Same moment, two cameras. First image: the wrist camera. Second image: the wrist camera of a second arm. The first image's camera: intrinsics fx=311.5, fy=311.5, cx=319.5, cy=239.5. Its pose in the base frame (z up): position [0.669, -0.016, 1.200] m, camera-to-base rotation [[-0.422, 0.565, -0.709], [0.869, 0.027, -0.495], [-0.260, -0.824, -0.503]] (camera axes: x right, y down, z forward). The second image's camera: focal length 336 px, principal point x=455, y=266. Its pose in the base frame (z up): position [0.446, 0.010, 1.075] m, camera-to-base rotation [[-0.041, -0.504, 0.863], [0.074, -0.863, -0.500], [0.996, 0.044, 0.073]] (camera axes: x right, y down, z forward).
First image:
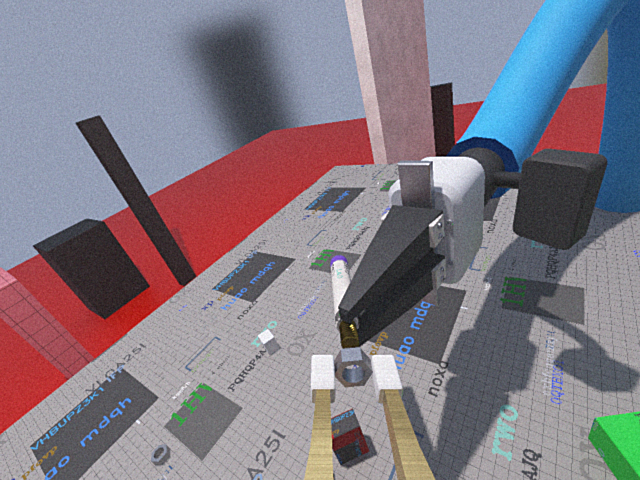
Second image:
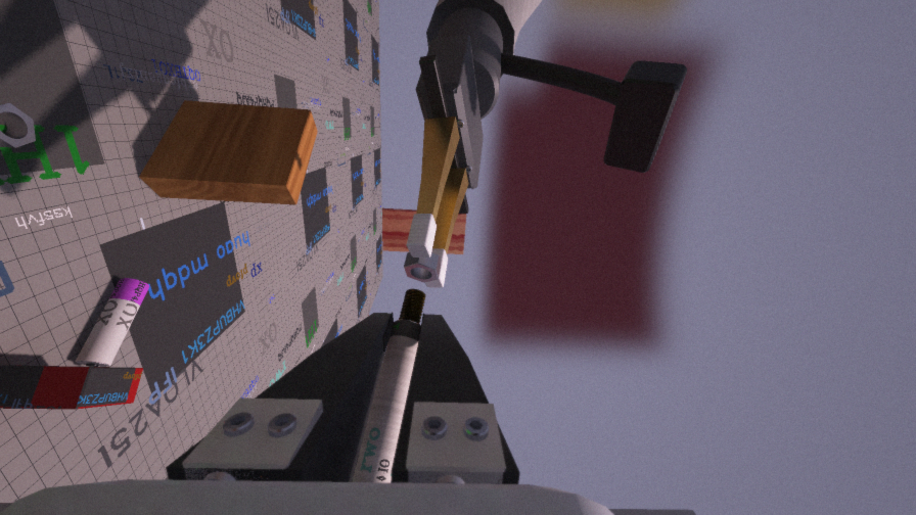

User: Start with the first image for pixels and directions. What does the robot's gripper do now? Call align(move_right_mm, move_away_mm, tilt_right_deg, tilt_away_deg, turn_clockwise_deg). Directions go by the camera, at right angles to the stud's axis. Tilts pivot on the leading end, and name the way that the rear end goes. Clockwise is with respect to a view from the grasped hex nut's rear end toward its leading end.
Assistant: align(0.3, 0.1, 0, 0, 0)
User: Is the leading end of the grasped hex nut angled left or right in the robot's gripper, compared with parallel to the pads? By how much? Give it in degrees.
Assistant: 0°
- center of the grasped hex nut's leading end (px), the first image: x=351, y=360
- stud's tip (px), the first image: x=350, y=344
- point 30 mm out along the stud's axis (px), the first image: x=356, y=392
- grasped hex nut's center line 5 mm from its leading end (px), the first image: x=352, y=368
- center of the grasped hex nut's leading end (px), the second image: x=421, y=273
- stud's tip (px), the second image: x=416, y=293
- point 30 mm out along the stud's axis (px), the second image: x=428, y=242
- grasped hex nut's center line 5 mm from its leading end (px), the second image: x=423, y=265
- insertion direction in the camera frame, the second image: [-0.15, 0.84, -0.52]
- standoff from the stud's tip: 11.2 mm
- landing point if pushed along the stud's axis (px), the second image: x=416, y=293
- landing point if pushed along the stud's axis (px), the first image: x=349, y=344
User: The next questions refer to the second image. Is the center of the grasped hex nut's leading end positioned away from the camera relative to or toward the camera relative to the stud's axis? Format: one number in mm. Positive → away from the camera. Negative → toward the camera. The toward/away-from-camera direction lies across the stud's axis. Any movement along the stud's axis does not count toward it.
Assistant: +0.3
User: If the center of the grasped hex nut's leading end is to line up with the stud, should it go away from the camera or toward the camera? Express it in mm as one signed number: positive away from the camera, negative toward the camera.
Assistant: -0.3
